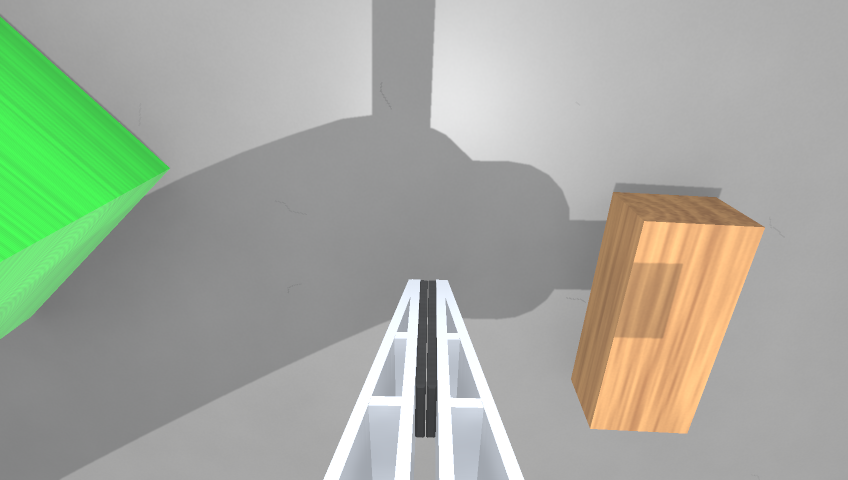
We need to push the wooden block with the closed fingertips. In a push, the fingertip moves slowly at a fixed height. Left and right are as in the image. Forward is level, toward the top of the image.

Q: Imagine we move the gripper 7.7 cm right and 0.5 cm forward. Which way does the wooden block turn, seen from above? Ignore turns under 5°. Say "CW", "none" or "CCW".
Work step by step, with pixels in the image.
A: The push goes from [427, 302] to [684, 291].
In the image, it goes mostly right.
The center of mass is at [651, 316]. Projected to the push's height, it's at [654, 321].
The push's line passes above the center of mass.
Pushing right, above the center of mass, turns it clockwise.
Answer: CW

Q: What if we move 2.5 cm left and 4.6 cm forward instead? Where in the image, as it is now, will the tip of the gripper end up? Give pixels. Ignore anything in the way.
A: [335, 154]

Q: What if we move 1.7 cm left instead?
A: [372, 301]

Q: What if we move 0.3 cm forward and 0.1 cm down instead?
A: [427, 292]

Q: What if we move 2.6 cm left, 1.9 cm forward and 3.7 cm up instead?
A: [307, 317]

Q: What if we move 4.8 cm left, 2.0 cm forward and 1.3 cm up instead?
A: [247, 261]

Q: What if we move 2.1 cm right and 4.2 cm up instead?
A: [518, 403]
